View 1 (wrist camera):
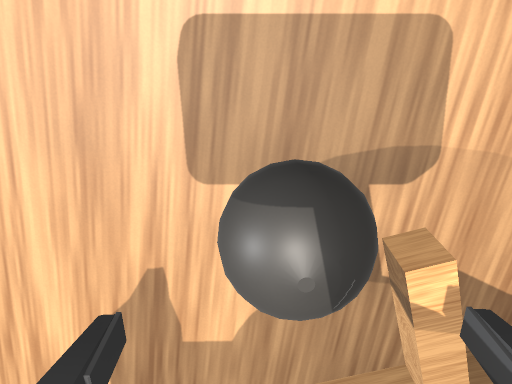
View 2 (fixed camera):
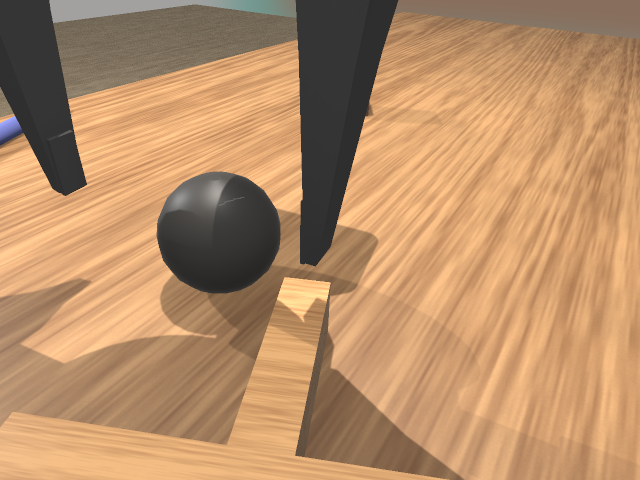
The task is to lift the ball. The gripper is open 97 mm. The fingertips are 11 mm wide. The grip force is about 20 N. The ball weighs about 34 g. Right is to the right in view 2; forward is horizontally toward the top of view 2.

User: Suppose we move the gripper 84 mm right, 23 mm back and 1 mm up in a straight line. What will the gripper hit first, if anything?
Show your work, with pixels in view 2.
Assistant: Path of the gripper's tip: [181, 220] to [434, 262]
Height above the table: 39 mm to 40 mm
After 37 mm, a finger hits the ball at [170, 198].
Answer: The ball
